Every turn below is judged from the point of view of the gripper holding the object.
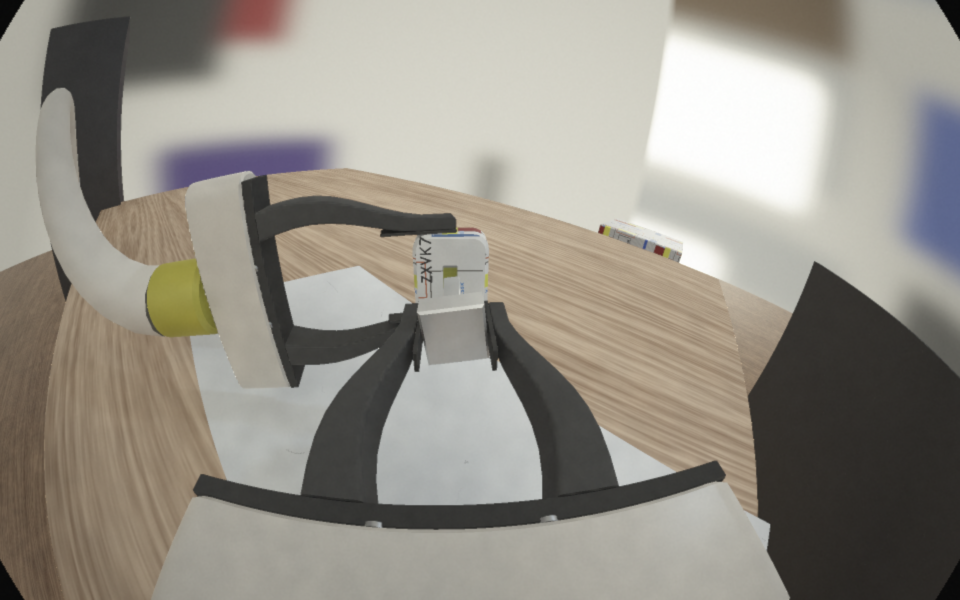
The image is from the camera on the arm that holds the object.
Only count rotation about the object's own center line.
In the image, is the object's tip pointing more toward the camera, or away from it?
Away
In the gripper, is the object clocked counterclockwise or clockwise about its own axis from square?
Counterclockwise
